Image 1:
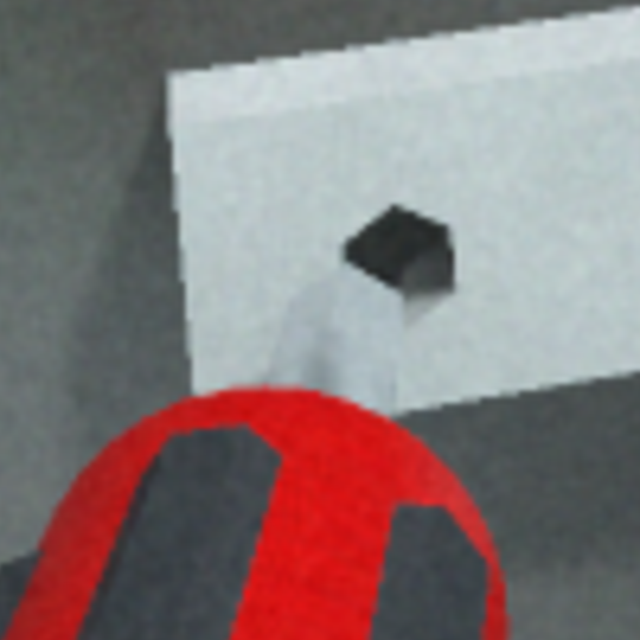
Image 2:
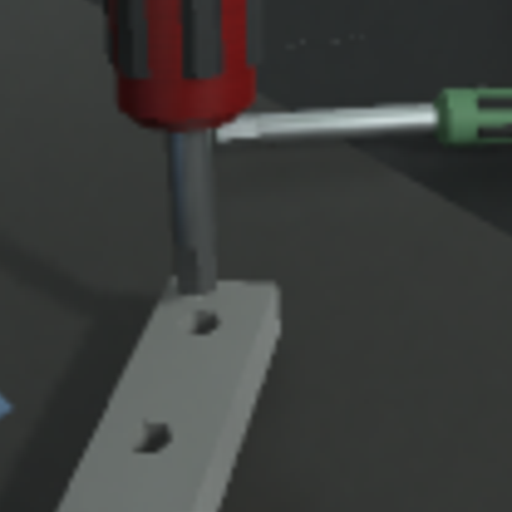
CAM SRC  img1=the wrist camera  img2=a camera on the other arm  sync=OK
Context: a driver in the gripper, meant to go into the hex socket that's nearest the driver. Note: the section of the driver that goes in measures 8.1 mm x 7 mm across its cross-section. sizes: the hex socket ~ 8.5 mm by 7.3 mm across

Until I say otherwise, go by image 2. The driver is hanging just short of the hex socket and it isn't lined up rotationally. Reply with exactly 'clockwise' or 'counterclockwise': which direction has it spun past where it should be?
clockwise
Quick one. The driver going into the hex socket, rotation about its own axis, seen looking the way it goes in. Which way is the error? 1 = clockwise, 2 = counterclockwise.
1
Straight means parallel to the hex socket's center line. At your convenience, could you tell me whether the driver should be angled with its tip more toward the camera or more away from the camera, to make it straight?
Away
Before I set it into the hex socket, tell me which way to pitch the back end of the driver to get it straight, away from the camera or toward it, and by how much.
Toward the camera by 10°
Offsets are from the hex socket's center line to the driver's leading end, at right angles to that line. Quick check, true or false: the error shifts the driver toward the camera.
False
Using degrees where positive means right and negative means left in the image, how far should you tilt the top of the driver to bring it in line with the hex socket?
-3°
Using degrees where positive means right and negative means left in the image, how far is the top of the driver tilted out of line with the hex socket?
3°
